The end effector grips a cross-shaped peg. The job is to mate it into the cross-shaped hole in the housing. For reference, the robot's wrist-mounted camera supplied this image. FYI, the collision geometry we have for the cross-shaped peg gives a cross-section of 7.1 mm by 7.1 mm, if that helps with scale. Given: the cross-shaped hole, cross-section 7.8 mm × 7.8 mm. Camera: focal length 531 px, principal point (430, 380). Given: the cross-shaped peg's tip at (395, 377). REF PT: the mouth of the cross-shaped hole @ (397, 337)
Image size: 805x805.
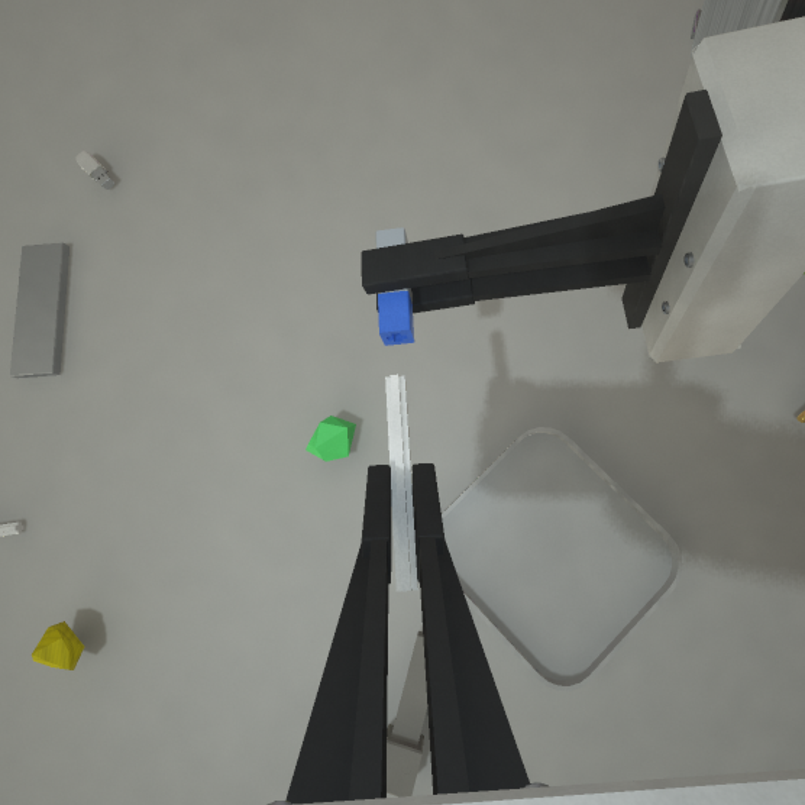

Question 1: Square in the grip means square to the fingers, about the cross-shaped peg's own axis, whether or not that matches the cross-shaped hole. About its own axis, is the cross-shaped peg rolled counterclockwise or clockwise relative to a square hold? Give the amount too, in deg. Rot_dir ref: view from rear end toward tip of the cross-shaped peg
Can't tell exactly from this view: somewhere between 5 deg clockwise and 30 deg counterclockwise. I'd look again from closer, or from another side.

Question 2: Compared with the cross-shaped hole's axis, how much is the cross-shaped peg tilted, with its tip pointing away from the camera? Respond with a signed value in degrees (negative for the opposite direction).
-3

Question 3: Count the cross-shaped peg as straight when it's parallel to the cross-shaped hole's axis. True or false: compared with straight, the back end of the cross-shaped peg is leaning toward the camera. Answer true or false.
false

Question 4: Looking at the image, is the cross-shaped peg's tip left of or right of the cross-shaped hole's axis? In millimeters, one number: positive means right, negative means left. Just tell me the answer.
-1.3

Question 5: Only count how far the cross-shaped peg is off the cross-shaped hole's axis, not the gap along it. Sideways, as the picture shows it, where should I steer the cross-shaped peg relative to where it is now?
Further right

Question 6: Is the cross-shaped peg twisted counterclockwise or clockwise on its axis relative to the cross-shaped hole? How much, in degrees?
Can't tell exactly from this view: somewhere between 26 deg clockwise and 9 deg counterclockwise. A closer look or another angle would help.

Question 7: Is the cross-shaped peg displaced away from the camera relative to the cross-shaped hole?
No

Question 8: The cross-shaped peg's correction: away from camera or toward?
Away from the camera.

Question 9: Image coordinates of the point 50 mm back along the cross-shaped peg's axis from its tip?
(403, 518)

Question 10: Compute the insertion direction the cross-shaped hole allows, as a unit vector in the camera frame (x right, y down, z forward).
[-0.07, -0.93, 0.35]

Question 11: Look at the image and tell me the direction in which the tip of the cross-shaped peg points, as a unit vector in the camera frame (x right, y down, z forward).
[-0.07, -0.95, 0.30]

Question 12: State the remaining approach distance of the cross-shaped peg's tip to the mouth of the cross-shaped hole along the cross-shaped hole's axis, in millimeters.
18.0 mm

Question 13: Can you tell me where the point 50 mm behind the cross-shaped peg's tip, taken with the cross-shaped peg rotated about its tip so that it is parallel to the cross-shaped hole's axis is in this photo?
(401, 517)

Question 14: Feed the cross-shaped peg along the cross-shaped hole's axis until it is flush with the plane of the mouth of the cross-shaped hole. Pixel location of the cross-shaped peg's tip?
(393, 333)

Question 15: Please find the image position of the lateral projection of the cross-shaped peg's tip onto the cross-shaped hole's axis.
(399, 381)
